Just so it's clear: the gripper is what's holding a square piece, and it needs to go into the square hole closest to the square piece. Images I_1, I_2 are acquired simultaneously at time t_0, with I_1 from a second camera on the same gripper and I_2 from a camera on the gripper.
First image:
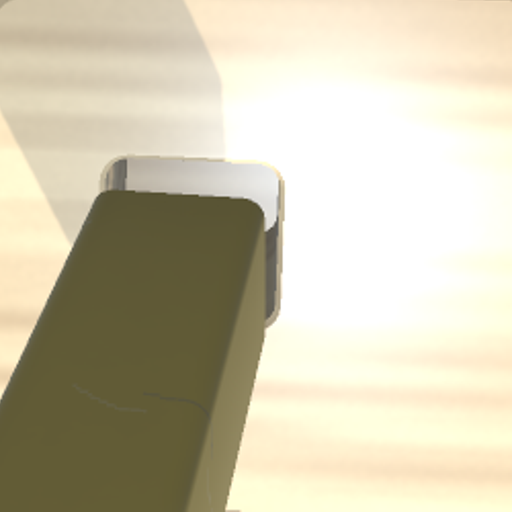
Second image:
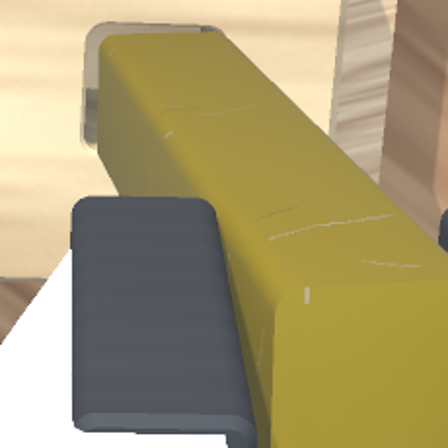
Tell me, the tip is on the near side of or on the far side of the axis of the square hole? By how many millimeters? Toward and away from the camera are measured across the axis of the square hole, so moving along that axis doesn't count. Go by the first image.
Far side, 0.7 mm
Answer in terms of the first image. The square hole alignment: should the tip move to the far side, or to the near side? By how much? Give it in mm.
Near side, 0.7 mm
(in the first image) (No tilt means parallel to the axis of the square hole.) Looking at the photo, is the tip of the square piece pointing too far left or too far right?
It's pointing too far right.
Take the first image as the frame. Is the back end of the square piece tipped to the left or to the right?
left
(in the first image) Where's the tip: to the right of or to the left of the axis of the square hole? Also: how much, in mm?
Left, 0.5 mm
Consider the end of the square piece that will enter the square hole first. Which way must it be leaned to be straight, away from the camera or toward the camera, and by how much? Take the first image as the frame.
Away from the camera, 6°
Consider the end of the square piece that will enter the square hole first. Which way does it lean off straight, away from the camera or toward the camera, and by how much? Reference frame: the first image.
Toward the camera, 6°
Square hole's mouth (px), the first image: (190, 244)
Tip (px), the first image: (179, 271)
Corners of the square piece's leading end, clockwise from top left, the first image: (92, 188), (265, 199), (265, 352), (98, 339)
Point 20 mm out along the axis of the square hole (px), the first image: (171, 379)
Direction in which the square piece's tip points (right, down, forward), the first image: [0.15, -0.30, 0.94]
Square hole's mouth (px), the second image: (153, 91)
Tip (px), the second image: (164, 98)
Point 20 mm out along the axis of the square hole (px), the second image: (175, 180)
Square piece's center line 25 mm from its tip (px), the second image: (231, 188)
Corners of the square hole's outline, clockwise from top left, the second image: (90, 25), (226, 29), (216, 156), (82, 152)
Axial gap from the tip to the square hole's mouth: 3.3 mm
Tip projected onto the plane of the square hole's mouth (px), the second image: (160, 85)
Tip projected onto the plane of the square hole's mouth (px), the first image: (182, 252)
